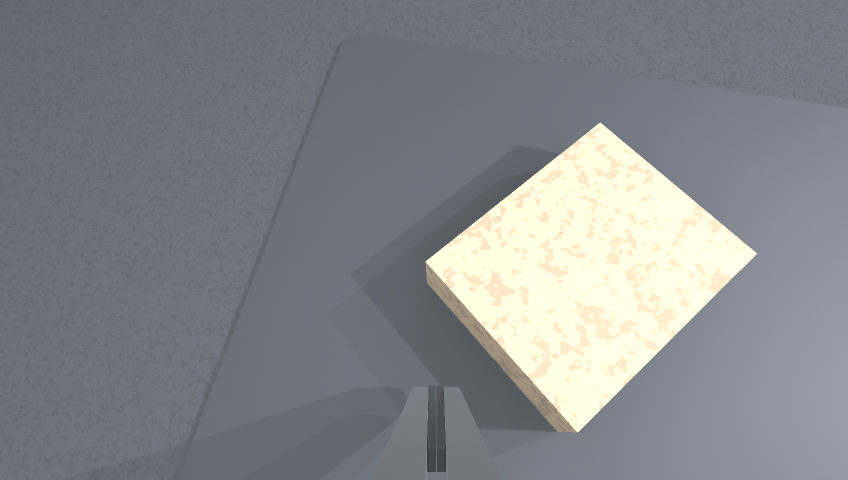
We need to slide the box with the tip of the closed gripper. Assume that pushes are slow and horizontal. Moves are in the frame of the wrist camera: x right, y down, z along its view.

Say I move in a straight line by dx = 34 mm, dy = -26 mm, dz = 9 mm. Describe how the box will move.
It slides along with almost no turn.
